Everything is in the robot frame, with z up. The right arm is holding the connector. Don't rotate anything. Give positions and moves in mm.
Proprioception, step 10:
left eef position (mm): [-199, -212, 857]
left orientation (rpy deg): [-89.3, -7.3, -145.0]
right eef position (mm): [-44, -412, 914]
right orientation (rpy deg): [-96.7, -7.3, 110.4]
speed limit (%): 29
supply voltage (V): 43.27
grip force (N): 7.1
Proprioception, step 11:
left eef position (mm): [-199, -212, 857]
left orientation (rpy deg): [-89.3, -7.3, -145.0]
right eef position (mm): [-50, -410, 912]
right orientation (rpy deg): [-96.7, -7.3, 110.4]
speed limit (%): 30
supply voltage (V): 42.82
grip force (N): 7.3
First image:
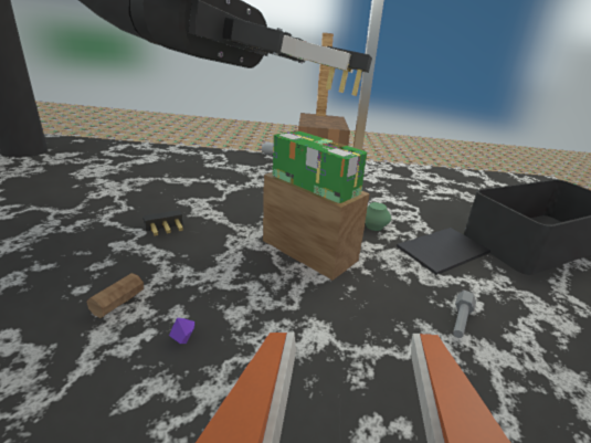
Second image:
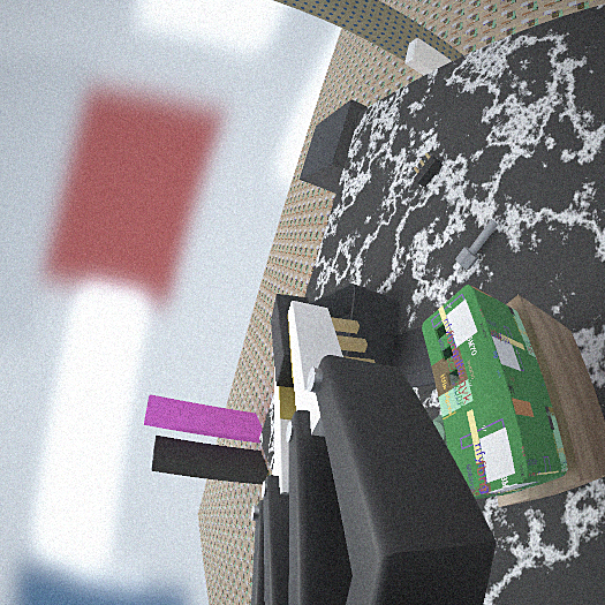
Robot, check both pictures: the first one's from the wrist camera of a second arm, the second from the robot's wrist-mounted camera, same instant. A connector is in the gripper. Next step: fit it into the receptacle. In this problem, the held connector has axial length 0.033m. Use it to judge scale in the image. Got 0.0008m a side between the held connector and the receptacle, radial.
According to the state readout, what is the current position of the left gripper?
[-199, -212, 857]
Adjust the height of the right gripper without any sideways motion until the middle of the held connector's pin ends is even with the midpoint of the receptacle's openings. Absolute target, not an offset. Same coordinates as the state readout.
[-50, -410, 865]
